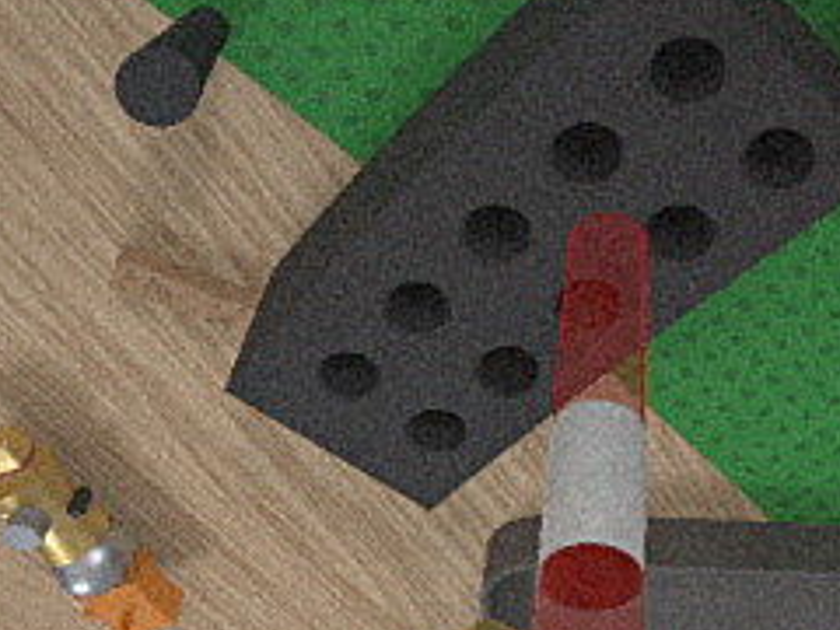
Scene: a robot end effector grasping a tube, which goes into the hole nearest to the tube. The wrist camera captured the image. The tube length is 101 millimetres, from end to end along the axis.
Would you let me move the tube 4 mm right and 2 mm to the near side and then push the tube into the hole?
No. That move goes the wrong way. Shift the tube 4 mm left and 2 mm to the near side. Then slide it straight in.
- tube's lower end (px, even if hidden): (608, 239)
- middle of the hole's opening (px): (587, 156)
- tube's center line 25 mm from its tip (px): (603, 325)
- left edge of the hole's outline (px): (550, 155)
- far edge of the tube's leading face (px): (606, 266)
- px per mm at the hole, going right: 5.5
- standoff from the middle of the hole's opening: 26 mm
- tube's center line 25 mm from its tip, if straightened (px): (605, 327)
